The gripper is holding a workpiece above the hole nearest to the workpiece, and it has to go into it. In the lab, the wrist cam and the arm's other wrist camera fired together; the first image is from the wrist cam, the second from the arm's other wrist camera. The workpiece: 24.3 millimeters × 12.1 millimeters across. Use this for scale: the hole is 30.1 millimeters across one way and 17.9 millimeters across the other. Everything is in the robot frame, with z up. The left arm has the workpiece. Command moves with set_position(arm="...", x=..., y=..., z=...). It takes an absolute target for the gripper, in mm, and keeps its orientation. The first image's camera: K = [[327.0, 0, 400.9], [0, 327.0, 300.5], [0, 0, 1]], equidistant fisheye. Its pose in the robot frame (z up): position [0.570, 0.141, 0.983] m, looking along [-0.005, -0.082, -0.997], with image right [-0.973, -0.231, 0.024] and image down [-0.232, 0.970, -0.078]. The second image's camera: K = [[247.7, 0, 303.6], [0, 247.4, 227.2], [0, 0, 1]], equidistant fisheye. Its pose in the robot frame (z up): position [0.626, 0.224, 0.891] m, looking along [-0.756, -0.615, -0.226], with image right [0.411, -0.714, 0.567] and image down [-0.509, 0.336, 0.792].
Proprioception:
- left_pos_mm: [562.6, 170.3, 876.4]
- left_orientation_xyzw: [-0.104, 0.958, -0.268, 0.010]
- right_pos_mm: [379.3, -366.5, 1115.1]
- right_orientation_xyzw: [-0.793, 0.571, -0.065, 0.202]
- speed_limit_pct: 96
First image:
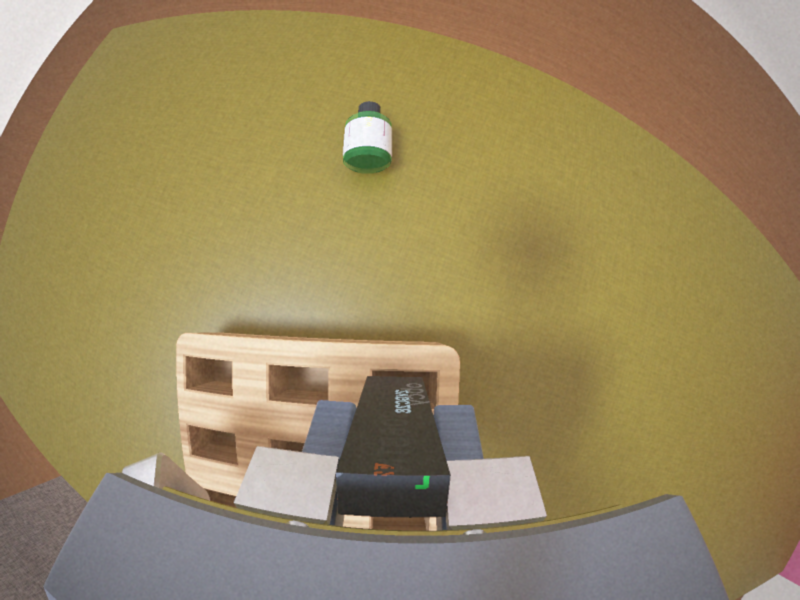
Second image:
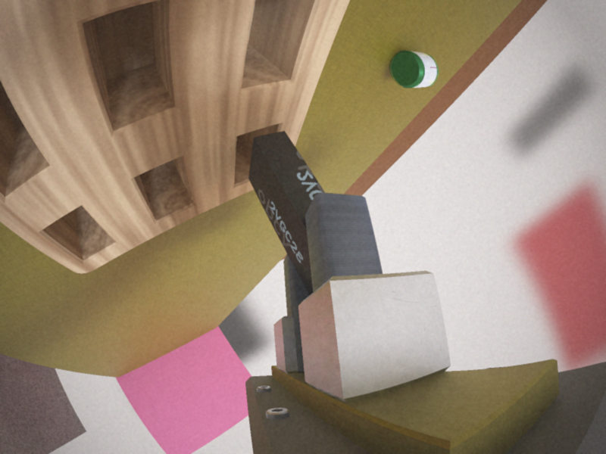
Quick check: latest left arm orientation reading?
[-0.104, 0.958, -0.268, 0.010]
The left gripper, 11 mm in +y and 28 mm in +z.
set_position(arm="left", x=562.6, y=181.3, z=904.4)
